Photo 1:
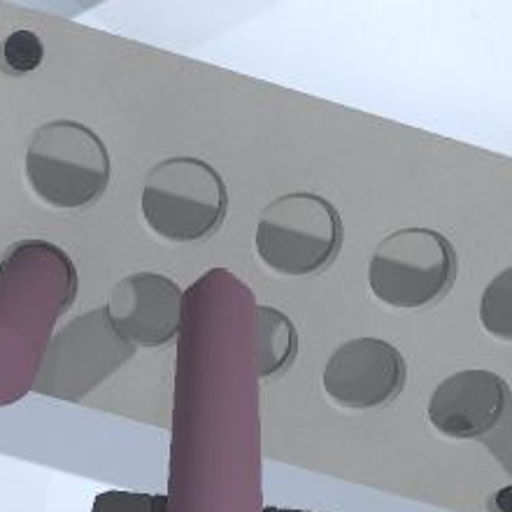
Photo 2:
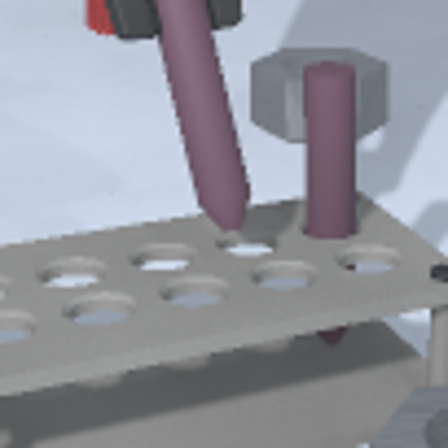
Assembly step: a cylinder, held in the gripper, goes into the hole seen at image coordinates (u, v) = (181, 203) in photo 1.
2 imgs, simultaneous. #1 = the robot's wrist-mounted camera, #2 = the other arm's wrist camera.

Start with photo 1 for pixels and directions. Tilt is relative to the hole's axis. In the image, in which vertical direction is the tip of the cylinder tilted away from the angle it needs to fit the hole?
Up
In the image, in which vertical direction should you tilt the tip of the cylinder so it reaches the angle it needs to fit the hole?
Down
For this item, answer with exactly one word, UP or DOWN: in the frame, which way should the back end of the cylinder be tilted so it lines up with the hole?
UP
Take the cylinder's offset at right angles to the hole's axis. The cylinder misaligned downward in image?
Yes
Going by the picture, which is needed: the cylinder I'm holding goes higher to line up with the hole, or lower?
higher
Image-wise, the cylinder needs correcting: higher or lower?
Higher
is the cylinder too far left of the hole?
no
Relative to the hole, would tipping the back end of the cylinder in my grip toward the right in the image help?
Yes
